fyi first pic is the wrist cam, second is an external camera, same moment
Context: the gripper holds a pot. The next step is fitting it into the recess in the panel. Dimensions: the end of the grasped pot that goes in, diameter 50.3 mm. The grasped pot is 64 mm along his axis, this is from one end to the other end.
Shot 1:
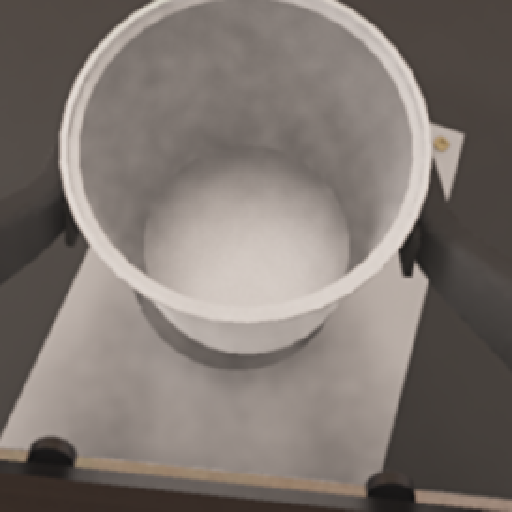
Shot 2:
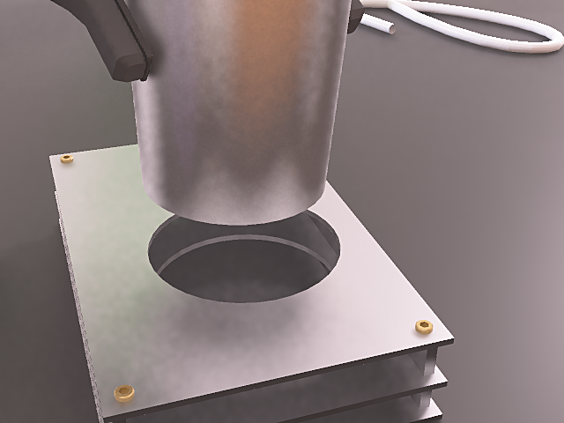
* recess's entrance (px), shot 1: (236, 257)
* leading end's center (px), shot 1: (246, 241)
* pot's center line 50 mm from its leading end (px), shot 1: (244, 162)
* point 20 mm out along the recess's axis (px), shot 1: (238, 236)
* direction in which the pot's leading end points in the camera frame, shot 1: [0.03, 0.49, 0.87]
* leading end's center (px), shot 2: (234, 178)
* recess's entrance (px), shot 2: (244, 244)
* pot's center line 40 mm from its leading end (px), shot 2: (237, 37)
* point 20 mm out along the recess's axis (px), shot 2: (243, 184)
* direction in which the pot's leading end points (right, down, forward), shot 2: [-0.04, 0.87, 0.49]
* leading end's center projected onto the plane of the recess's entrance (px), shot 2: (236, 244)
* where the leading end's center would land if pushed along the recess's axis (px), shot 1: (243, 263)
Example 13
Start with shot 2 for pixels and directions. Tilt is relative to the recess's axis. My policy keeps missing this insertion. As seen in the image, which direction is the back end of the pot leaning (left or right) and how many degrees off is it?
Right, 2.0 degrees
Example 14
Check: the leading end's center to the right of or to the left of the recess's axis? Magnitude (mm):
left, 2 mm
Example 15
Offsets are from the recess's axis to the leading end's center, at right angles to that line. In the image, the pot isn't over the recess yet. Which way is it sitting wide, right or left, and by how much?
Left, 2 mm
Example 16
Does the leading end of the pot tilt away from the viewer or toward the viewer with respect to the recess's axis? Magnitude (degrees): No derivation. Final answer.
toward, 0.9°
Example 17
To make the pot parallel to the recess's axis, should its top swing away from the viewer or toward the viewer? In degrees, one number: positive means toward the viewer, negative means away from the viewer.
0.9
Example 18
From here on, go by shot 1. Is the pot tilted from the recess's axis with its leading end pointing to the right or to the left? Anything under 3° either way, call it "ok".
ok
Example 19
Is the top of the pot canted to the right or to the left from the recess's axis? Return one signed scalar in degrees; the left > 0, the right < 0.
2.2
